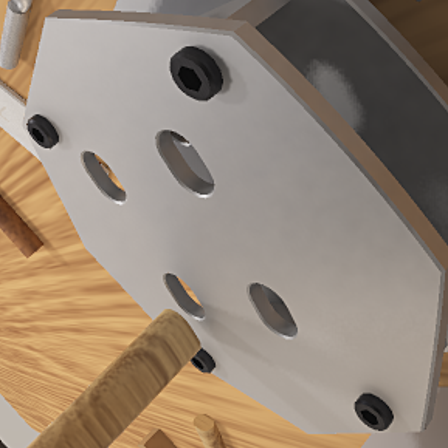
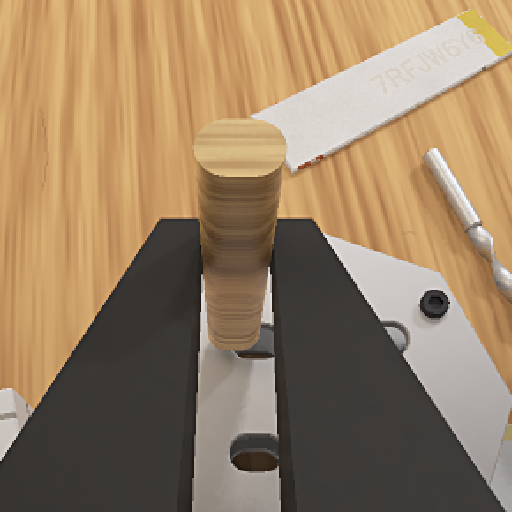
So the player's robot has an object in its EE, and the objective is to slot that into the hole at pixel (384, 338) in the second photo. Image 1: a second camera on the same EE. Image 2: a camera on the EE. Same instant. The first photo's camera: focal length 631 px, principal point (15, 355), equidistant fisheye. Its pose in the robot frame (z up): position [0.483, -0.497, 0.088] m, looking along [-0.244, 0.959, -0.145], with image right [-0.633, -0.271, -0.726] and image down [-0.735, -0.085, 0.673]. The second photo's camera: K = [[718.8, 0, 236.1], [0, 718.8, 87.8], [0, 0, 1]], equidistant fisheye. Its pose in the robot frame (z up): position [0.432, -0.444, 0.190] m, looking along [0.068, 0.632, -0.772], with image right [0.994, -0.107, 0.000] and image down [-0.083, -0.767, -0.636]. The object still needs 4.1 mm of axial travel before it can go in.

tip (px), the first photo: (181, 329)
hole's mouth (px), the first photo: (103, 177)
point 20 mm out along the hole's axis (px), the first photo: (21, 248)
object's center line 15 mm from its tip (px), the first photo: (131, 382)
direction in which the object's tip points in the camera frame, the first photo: [0.71, -0.67, 0.21]
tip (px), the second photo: (233, 333)
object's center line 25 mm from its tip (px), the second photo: (234, 295)
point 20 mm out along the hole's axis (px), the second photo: (402, 304)
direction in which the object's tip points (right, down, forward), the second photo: [-0.01, 0.58, 0.81]
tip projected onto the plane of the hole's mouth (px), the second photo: (233, 339)
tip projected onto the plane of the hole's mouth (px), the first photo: (195, 316)
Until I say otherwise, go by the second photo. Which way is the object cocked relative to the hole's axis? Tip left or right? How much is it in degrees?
left, 2 deg
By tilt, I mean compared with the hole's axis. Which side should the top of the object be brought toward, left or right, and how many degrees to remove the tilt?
Left, 2°
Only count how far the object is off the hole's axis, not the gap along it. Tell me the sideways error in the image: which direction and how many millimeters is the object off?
Left, 31.9 mm
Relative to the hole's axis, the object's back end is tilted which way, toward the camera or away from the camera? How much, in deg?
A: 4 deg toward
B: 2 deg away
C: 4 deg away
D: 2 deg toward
A
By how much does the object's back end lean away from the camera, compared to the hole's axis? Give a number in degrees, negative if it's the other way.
-4
